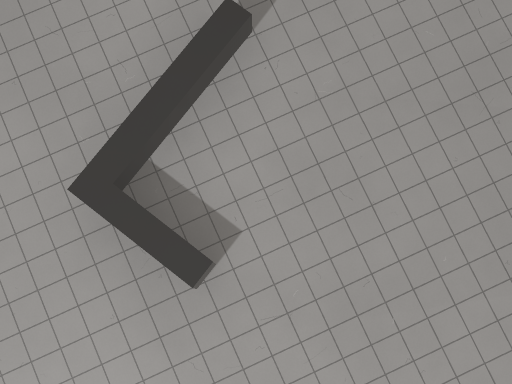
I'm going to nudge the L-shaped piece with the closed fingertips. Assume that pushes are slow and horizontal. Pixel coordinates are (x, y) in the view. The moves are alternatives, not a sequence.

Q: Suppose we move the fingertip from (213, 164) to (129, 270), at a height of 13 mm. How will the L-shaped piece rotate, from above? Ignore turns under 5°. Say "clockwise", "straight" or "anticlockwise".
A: clockwise

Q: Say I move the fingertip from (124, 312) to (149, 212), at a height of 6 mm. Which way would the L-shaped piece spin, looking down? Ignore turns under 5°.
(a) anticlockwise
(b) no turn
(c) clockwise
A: b

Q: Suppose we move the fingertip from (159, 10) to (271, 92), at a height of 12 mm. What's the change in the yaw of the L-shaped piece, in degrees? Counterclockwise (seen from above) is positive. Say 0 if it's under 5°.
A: -32

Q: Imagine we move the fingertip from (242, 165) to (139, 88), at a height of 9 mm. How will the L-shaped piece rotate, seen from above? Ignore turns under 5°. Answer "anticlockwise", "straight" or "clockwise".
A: anticlockwise

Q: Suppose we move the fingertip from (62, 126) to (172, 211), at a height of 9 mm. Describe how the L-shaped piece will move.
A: It slides, and turns counterclockwise by about 35° (seen from above).

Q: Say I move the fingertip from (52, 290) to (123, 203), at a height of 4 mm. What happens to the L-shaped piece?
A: It slides along with almost no turn.

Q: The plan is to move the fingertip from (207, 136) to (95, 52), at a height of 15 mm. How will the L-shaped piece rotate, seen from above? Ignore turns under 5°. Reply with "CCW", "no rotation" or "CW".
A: CCW

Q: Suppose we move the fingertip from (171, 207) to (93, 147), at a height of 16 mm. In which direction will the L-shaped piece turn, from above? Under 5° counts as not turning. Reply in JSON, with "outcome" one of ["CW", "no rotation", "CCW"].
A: {"outcome": "CW"}
